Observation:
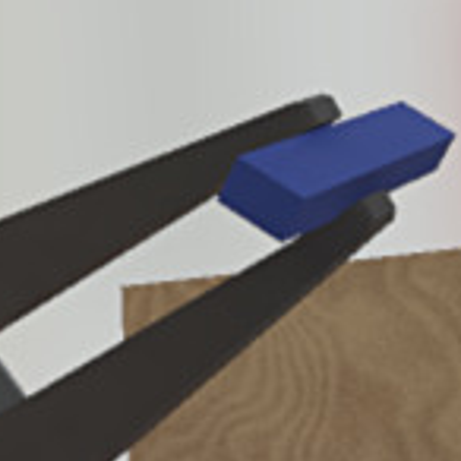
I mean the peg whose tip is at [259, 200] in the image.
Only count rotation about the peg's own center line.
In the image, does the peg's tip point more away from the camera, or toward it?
Toward
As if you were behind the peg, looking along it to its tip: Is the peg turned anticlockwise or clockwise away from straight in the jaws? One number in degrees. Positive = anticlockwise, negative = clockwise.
-30
